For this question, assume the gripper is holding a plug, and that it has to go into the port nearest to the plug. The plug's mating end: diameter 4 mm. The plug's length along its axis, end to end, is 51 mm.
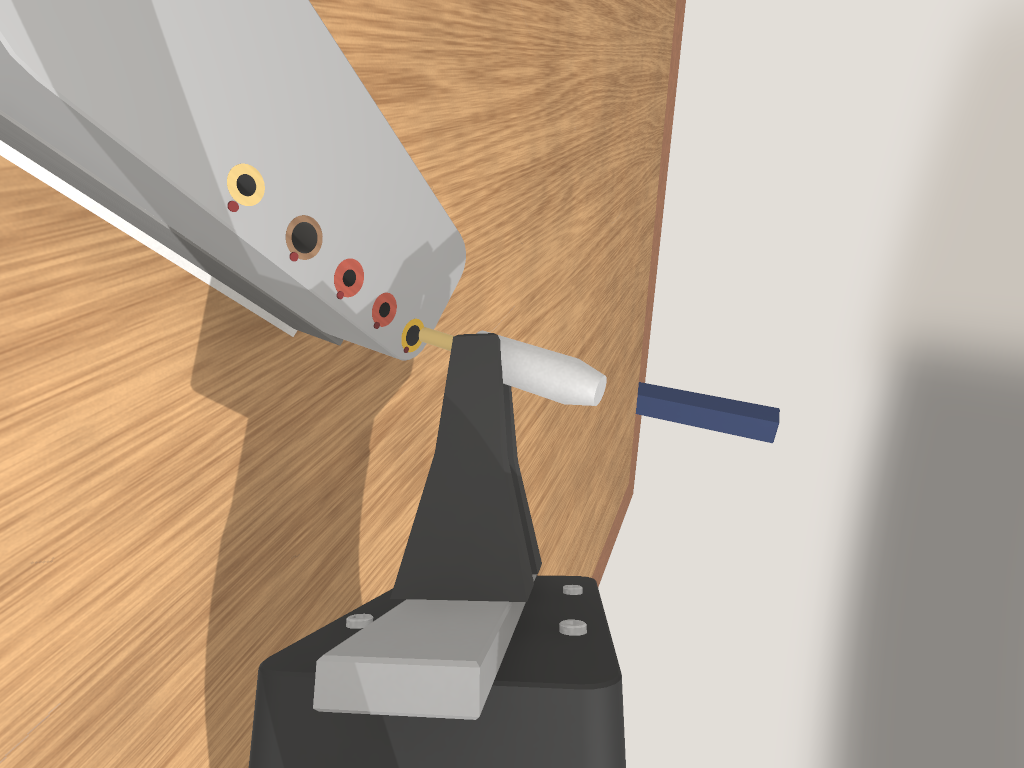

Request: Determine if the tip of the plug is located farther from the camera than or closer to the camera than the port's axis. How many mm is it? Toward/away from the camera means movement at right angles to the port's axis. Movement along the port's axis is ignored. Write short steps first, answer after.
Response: Tip at (422,333), port at (384,309)
Gap along the axis ≈ 14.8 mm
Pushed straight in, it lands at (380,320)
Its miss has a component of 0.9 px closer to the camera
Scale that way ≈ 2.49 px/mm
Offset = 0.9 / 2.49 = 0.4 mm
=> closer, 0.4 mm
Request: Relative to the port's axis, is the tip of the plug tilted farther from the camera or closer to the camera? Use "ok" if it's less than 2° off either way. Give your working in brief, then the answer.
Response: Tip at (422,333)
50 mm back along its center line: (597,390)
If it were straight, that would be at (597,390)
The difference has a component of 0.0 px farther from the camera
At about 1.21 px/mm, that's 0.0 / 1.21 = 0.0 mm
Its back end leans asin(0.0 / 50) = 0° that way
=> ok
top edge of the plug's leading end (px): (423,328)
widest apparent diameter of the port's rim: 16 px
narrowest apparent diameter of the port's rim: 11 px
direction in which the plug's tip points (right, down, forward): [-0.86, -0.29, 0.42]
